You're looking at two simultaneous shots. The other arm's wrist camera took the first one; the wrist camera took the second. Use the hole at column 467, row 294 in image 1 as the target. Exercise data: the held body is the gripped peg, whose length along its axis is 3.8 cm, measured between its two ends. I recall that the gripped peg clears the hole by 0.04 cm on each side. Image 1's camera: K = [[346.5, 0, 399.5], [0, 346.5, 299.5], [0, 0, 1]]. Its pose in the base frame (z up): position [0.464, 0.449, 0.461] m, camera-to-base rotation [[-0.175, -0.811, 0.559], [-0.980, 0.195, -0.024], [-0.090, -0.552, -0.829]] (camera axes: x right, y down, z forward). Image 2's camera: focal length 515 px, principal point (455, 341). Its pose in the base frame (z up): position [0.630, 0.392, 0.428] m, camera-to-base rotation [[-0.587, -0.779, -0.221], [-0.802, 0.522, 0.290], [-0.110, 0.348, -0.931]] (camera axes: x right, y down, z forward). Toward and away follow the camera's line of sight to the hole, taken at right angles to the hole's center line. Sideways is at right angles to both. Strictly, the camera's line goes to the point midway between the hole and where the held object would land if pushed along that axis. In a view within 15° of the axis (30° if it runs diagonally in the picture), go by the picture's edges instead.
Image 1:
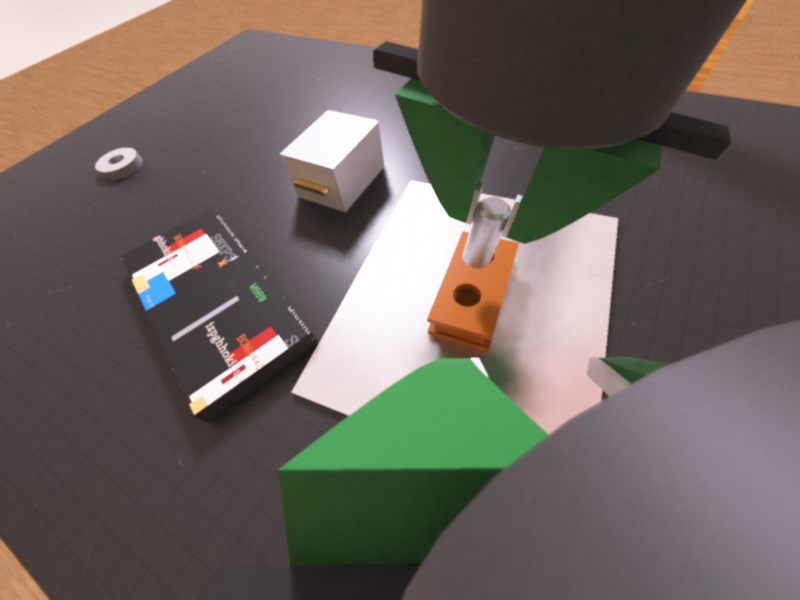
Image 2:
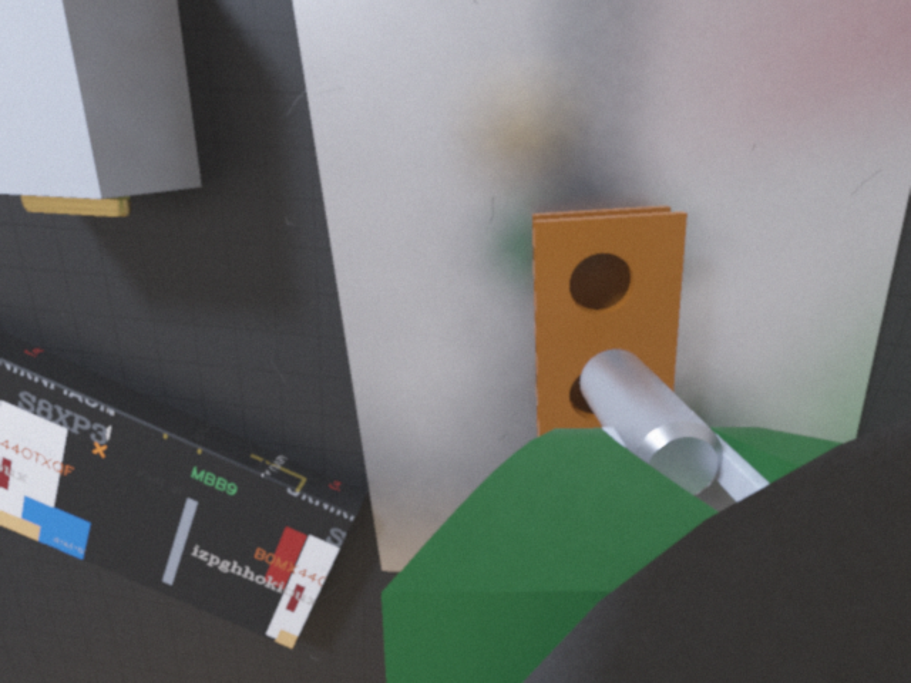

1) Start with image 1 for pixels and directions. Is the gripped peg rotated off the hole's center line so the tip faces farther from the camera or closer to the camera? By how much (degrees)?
0 degrees

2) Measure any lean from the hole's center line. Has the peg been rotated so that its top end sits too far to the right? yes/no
yes

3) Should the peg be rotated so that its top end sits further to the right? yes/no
no

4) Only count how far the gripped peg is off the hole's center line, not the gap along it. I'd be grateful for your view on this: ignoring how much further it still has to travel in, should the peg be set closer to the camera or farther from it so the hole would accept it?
closer

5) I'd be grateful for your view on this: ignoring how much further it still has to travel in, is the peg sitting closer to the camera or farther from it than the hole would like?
farther

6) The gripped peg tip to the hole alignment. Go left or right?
left

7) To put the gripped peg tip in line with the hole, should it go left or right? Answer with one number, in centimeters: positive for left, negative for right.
0.21
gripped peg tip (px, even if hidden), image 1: (475, 259)
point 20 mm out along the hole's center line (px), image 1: (469, 272)
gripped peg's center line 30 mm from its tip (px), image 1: (490, 218)
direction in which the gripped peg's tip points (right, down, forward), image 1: [-0.04, 0.53, 0.85]
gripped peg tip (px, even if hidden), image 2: (610, 377)
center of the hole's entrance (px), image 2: (598, 395)
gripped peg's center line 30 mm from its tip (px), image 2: (663, 443)
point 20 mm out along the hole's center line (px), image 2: (611, 433)
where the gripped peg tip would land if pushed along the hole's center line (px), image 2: (600, 351)
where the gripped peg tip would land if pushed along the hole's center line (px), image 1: (473, 277)
